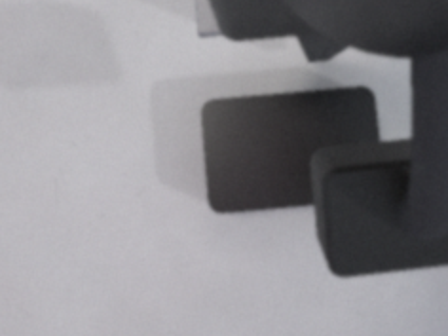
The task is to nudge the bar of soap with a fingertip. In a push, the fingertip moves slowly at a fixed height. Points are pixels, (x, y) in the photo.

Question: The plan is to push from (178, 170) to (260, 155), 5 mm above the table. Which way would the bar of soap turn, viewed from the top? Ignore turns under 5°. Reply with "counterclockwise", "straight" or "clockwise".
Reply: straight
